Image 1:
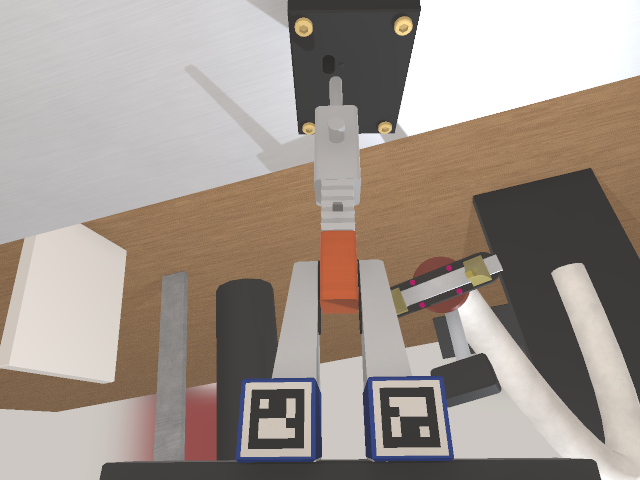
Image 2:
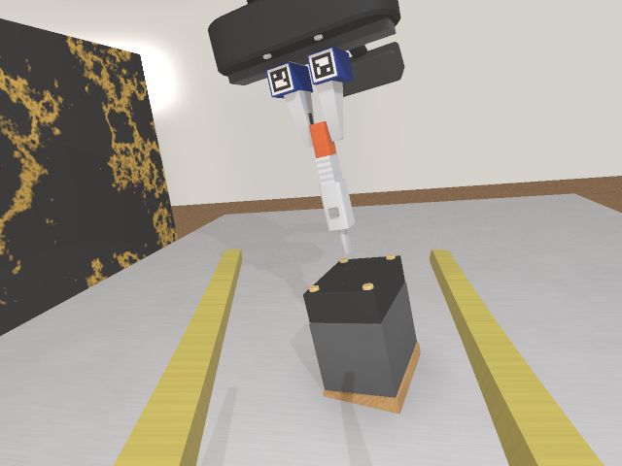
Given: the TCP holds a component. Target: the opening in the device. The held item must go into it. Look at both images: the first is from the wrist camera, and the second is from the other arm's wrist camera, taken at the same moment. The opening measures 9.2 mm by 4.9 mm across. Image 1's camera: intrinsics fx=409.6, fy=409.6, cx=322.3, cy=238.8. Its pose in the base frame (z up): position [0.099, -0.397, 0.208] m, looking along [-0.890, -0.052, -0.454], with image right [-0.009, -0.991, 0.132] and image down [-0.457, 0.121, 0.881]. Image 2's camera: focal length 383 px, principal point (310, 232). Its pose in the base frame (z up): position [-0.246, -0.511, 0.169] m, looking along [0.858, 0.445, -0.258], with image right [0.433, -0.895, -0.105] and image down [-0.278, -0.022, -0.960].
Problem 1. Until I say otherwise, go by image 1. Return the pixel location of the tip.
(335, 85)

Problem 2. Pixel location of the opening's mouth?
(328, 65)

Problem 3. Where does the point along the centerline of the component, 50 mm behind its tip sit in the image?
(337, 195)

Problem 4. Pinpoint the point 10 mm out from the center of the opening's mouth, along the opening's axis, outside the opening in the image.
(328, 83)

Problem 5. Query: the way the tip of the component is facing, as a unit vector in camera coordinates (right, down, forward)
[0.00, -0.89, 0.46]

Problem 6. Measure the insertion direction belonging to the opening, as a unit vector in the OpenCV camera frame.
[-0.01, -0.89, 0.46]

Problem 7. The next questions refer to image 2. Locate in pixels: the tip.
(347, 252)

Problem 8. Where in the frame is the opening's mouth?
(347, 269)

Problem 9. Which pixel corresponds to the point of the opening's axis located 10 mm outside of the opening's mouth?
(344, 255)

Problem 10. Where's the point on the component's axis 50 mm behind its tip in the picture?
(332, 181)

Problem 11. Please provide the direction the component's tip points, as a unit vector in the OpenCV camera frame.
[0.22, 0.95, 0.20]

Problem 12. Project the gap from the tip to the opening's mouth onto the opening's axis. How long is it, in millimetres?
11.8 mm

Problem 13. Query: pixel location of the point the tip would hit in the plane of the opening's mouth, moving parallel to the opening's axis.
(351, 268)

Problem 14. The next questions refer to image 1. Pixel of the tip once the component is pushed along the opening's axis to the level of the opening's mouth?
(335, 63)

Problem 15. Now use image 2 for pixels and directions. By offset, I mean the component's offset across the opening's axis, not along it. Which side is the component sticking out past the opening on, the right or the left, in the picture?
right

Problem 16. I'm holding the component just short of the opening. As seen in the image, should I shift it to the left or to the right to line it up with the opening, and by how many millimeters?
To the left, 2.7 mm

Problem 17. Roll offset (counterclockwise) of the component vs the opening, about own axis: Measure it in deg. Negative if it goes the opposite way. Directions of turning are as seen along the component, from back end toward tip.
2

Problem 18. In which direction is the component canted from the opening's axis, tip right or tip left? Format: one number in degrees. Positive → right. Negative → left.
0

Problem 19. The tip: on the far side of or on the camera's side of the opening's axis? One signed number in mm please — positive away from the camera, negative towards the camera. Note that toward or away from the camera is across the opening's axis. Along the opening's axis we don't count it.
-0.5

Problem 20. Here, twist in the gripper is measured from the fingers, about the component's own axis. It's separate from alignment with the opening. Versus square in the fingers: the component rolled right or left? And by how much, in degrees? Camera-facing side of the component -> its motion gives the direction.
0°
